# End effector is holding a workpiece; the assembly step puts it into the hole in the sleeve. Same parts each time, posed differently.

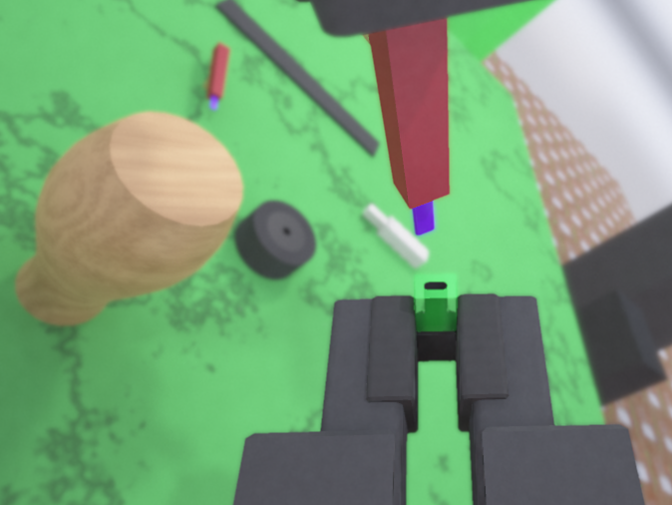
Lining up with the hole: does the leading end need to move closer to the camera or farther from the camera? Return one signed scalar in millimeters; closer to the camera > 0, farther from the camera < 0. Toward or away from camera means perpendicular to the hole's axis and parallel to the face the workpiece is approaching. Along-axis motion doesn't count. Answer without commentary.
2.9

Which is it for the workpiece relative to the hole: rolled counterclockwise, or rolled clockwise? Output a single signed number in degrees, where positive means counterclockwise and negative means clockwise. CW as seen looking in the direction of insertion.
24.7

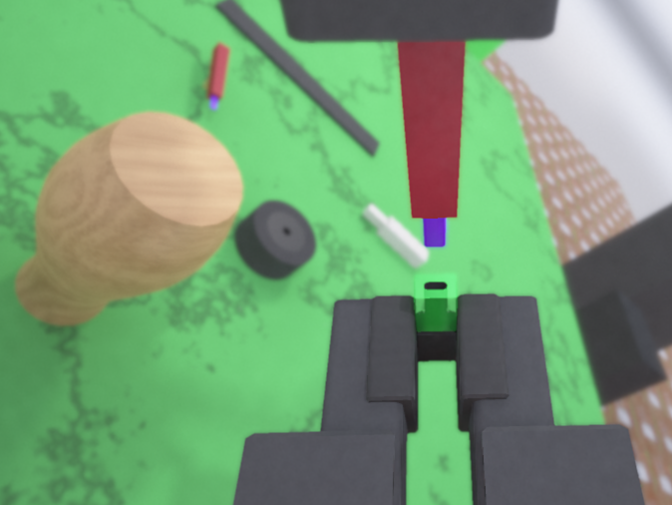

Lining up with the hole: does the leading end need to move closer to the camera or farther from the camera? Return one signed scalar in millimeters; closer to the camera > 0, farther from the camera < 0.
0.0

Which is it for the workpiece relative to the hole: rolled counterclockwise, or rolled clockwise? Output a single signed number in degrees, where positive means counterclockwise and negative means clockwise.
0.0

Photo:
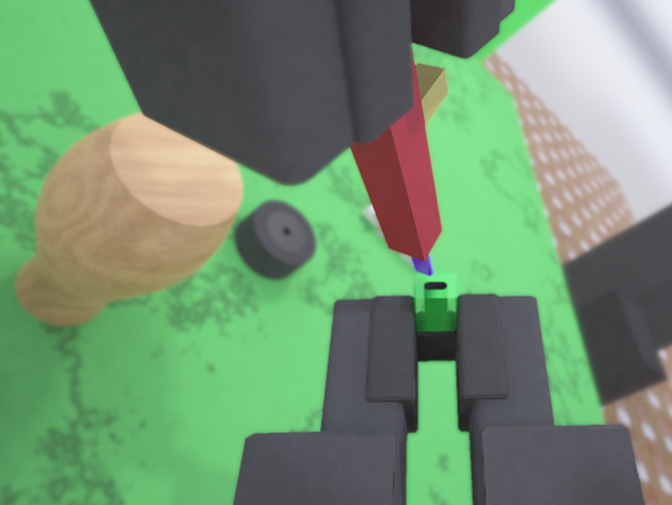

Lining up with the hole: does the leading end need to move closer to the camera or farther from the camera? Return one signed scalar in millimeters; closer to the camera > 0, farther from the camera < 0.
1.9

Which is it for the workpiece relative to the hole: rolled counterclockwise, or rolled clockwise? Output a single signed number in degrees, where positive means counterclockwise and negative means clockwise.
-27.6

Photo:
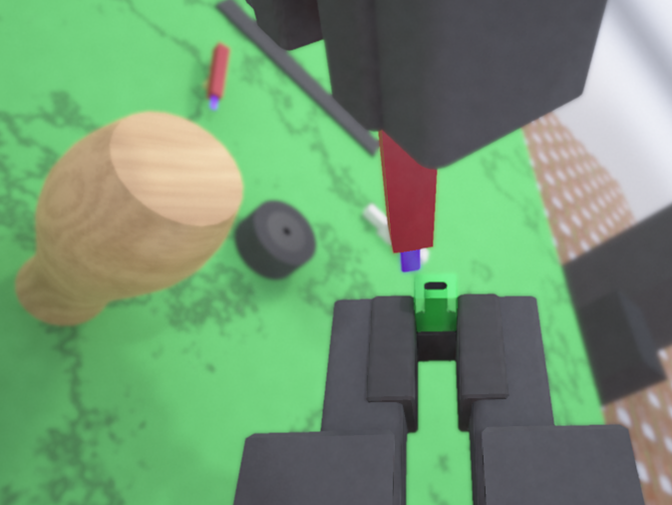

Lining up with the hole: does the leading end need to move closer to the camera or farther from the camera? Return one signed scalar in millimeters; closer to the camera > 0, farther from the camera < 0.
3.3

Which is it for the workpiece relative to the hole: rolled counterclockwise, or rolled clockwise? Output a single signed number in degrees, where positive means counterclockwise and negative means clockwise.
11.4

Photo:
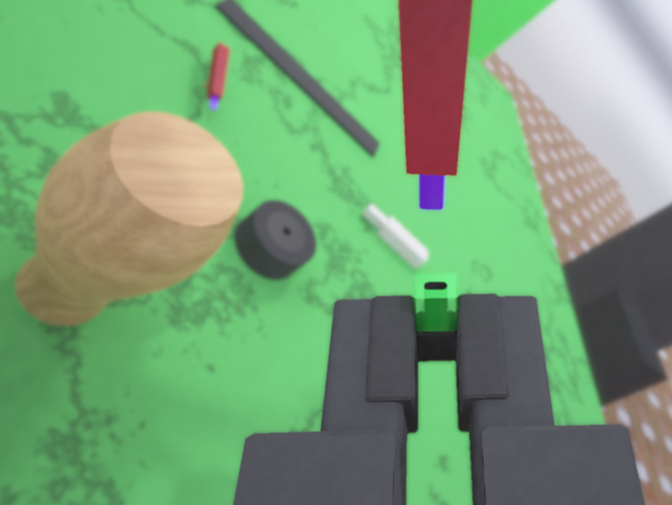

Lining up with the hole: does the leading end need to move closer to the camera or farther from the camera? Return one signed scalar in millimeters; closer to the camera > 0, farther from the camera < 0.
-1.1

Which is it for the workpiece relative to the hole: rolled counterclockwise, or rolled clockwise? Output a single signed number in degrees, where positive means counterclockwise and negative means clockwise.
-2.5
